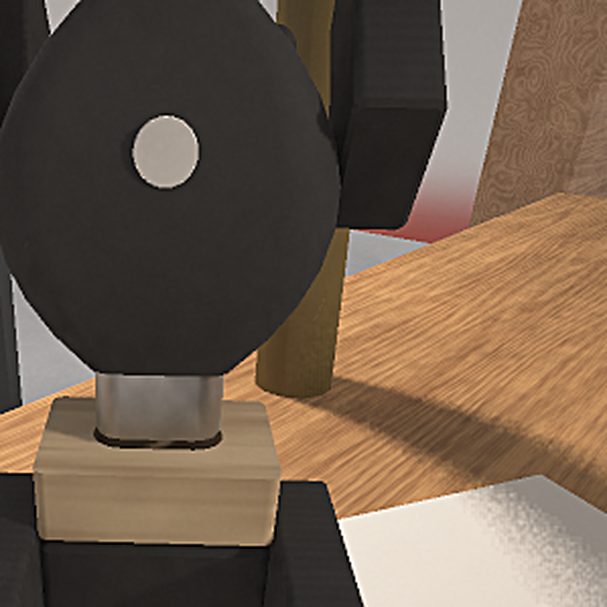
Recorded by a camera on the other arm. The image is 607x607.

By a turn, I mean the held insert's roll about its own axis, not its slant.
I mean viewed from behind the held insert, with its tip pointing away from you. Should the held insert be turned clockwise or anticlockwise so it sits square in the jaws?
Clockwise
